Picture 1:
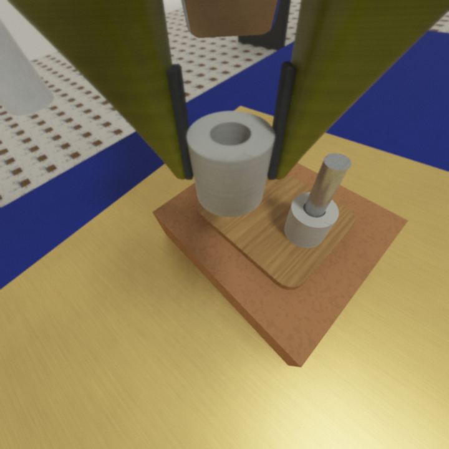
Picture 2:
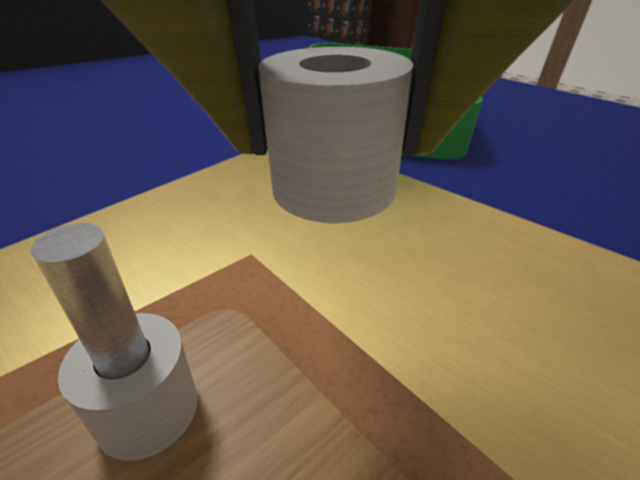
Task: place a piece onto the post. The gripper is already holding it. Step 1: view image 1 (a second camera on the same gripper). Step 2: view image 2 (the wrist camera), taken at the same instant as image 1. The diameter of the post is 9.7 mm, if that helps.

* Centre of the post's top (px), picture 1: (337, 161)
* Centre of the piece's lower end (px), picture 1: (229, 191)
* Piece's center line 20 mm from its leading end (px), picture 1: (230, 137)
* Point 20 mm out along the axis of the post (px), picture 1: (364, 106)
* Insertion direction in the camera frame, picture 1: [0.08, 0.54, 0.84]
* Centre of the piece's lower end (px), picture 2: (334, 188)
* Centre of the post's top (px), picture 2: (68, 241)
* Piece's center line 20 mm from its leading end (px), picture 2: (335, 70)
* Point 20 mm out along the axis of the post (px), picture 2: (5, 108)
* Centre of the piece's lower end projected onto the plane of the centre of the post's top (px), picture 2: (333, 201)
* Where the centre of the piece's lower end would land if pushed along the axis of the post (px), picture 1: (230, 196)
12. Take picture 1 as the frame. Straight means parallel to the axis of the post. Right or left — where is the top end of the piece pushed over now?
It is pushed over to the right.
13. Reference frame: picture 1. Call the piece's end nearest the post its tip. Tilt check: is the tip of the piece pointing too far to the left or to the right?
left
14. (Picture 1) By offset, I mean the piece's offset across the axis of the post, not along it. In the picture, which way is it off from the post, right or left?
left
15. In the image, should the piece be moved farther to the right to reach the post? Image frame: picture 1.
Yes
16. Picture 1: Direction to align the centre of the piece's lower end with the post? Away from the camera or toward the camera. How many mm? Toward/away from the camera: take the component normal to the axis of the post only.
Away, 27.1 mm
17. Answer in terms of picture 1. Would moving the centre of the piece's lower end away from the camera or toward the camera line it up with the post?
Away
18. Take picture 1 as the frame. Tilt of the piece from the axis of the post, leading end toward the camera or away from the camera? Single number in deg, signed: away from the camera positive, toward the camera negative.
-2
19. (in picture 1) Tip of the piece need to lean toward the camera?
No
